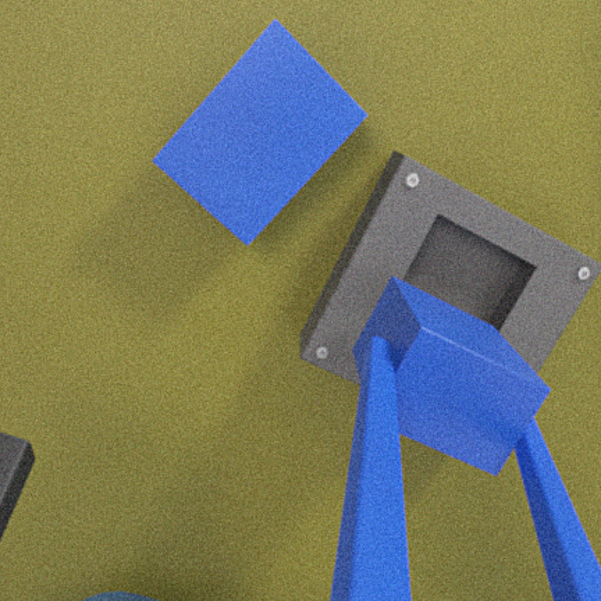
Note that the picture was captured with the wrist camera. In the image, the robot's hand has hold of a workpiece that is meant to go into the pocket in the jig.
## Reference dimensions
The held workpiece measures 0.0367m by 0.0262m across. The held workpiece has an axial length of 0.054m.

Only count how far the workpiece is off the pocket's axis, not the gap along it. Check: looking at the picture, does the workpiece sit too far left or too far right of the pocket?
Too far left
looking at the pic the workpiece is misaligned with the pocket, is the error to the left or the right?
to the left
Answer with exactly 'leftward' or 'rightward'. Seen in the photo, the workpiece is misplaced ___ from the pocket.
leftward
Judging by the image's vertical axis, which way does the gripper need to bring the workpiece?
Up
